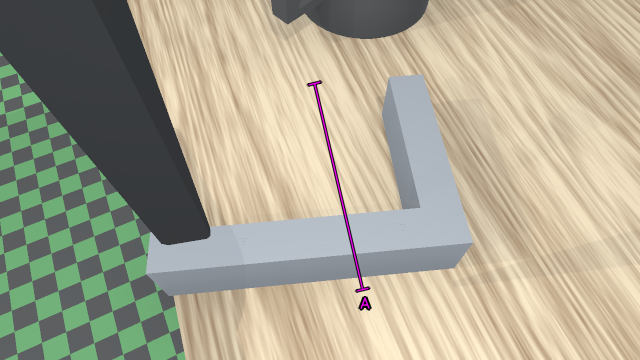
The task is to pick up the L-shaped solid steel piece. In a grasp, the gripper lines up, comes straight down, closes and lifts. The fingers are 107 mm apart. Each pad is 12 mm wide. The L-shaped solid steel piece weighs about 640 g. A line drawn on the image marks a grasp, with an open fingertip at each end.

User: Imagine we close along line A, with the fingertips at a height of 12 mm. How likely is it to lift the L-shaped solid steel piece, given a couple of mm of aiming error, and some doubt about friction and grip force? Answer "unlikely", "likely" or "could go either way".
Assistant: likely
